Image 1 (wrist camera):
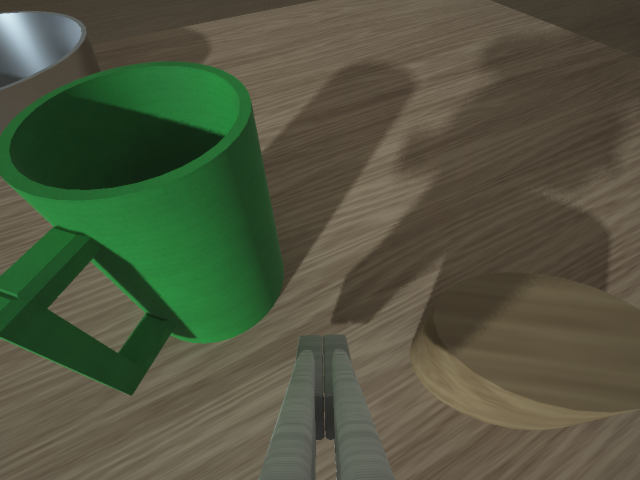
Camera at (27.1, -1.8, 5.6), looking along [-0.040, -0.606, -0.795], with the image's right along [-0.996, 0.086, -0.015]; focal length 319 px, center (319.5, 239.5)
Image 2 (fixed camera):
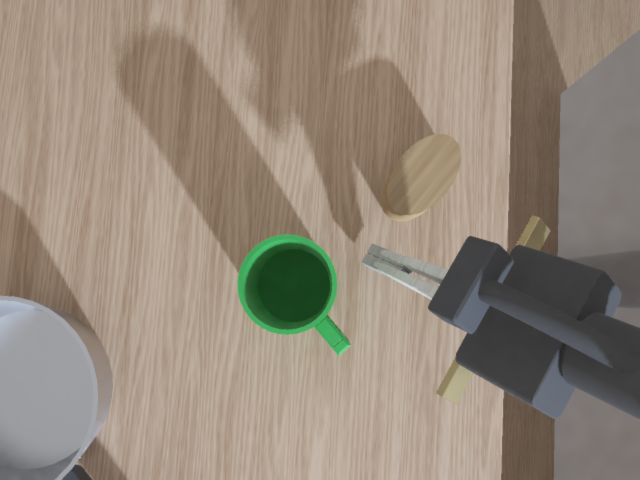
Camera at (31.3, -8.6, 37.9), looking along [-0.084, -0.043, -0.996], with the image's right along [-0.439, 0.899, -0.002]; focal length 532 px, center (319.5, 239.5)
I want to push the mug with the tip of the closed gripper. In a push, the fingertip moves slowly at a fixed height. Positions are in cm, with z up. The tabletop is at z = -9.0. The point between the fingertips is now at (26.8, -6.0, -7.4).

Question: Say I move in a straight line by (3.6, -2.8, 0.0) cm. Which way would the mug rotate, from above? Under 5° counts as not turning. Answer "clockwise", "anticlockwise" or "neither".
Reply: neither

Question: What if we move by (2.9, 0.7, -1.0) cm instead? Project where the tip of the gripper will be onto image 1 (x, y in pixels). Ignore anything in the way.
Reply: (253, 382)

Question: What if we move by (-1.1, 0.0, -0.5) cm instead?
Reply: (350, 351)
